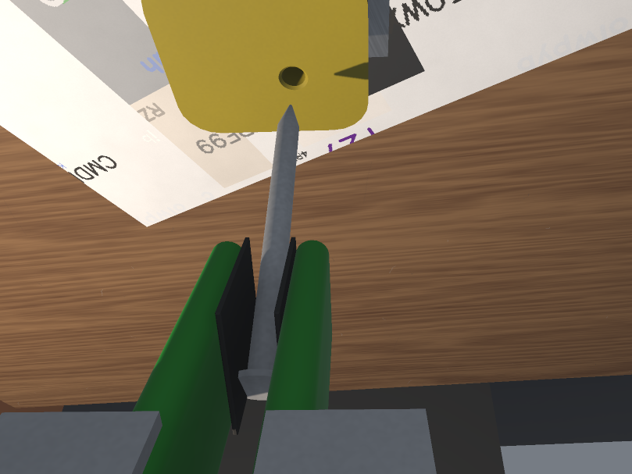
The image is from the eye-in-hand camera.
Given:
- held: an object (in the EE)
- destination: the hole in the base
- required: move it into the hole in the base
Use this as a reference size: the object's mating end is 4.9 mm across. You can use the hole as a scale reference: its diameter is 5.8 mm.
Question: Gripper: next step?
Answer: It's lined up and straight, so guide it straight in.
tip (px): (290, 105)
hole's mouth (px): (293, 78)
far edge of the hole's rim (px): (292, 87)
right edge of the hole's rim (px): (305, 79)
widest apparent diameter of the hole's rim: 24 px
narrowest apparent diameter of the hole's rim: 19 px
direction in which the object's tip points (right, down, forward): [0.00, -0.78, 0.62]
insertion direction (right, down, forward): [0.00, -0.78, 0.62]
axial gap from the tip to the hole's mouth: 10 mm
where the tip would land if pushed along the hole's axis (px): (293, 78)
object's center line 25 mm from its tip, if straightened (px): (282, 186)
